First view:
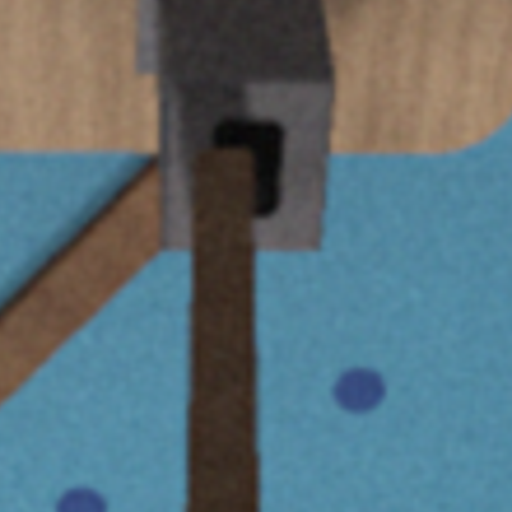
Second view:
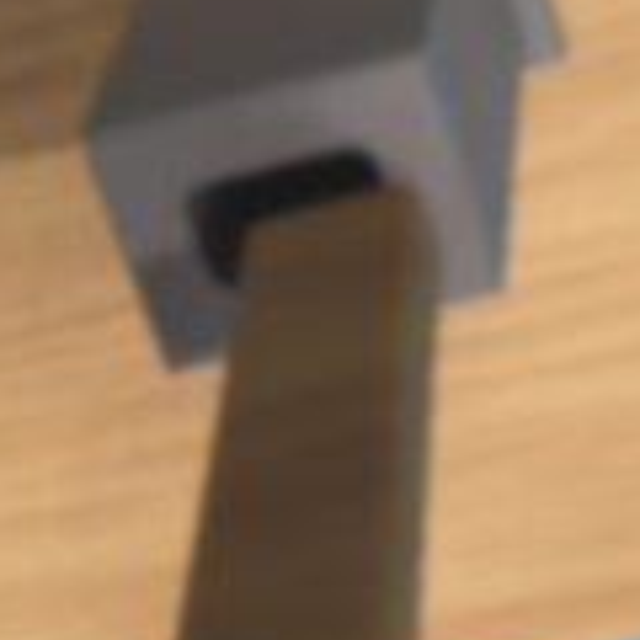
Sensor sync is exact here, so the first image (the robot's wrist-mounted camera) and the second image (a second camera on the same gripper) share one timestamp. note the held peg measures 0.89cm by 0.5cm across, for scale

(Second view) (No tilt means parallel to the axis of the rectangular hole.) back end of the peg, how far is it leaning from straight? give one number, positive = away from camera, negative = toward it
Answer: +1.7°
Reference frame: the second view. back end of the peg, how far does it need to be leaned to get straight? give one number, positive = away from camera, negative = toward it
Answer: -1.7°
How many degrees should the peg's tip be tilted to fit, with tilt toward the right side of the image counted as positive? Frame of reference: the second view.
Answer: 2.2°
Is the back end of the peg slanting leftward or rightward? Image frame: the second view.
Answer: It slants rightward.
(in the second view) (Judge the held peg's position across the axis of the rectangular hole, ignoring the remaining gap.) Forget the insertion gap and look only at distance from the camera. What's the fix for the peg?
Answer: Move it toward the camera.
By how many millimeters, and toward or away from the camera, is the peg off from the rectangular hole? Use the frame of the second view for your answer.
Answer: 0.7 mm away from the camera.
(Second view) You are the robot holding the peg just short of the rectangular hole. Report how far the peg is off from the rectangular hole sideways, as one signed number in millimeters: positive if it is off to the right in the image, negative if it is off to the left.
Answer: +2.9 mm
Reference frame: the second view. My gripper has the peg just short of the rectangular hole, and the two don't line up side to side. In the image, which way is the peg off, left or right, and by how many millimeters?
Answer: Right, 2.9 mm
